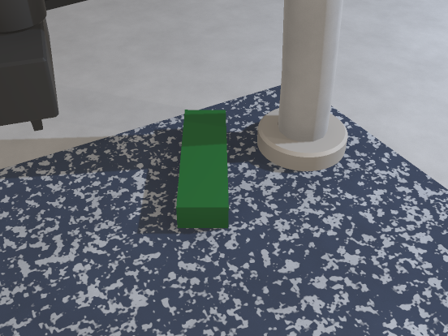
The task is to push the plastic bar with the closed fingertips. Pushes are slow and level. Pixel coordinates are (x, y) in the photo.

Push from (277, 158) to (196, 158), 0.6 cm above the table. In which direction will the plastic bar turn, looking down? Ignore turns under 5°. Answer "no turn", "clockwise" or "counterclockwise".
counterclockwise
